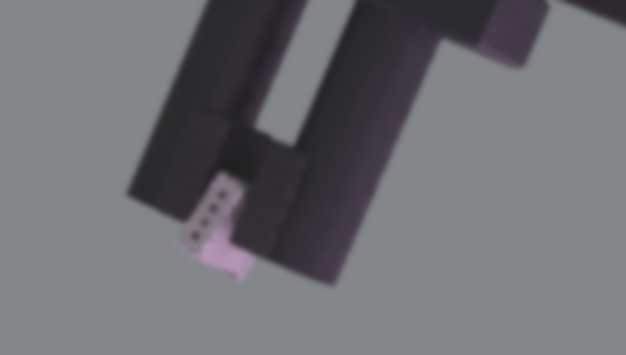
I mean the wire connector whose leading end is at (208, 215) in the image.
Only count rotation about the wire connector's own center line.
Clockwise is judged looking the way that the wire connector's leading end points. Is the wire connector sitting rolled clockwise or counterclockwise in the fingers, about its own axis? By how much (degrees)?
Counterclockwise, 10°
